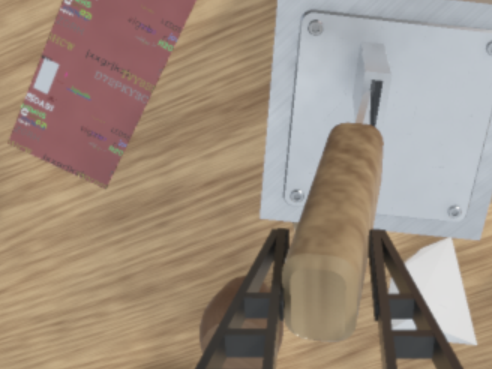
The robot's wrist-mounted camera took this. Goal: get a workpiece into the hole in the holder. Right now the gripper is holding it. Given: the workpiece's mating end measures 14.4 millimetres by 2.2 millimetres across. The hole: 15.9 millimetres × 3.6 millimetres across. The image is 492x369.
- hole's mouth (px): (373, 104)
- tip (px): (368, 106)
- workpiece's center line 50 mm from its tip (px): (348, 185)
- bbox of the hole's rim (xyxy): [364, 79, 383, 128]
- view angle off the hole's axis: 22°
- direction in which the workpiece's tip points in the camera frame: [0.15, -0.51, 0.84]
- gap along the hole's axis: 2 mm
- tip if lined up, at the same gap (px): (374, 107)
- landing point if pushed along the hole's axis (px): (368, 104)
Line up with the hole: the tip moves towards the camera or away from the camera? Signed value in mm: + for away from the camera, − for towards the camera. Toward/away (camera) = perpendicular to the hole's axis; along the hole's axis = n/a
0
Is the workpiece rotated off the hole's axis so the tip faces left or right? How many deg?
right, 9°
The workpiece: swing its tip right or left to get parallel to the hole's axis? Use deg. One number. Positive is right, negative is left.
-9
